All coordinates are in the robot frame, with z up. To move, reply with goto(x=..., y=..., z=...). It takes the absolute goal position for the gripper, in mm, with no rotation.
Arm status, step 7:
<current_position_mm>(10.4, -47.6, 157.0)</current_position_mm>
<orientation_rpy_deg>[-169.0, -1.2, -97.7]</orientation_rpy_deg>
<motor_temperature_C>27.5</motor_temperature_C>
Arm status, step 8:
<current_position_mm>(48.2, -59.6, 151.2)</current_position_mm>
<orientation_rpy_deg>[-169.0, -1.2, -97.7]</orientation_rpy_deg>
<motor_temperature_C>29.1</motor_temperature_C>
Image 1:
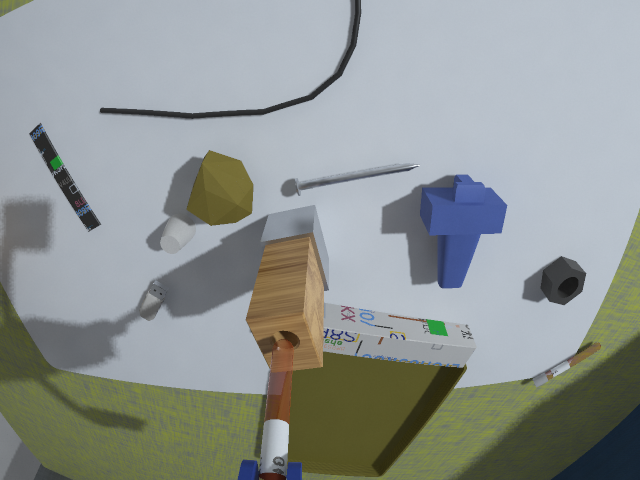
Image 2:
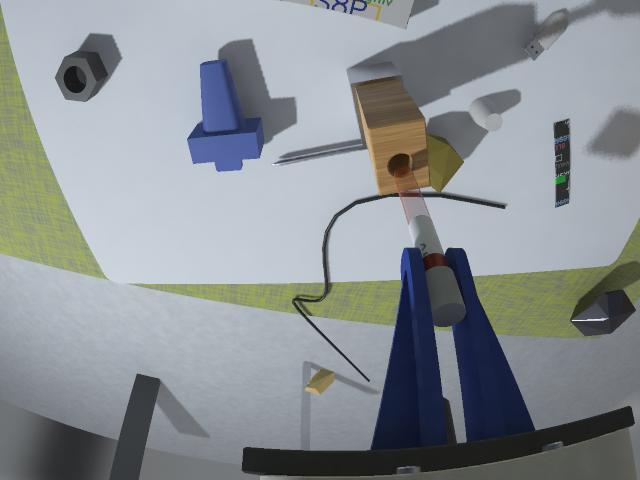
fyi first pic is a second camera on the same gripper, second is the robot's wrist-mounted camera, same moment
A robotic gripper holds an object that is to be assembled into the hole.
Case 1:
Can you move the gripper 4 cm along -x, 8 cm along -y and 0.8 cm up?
goto(x=8.2, y=-139.6, z=159.2)

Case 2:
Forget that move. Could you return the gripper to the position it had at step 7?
goto(x=10.4, y=-47.6, z=157.0)

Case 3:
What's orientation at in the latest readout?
[-169.0, -1.2, -97.7]
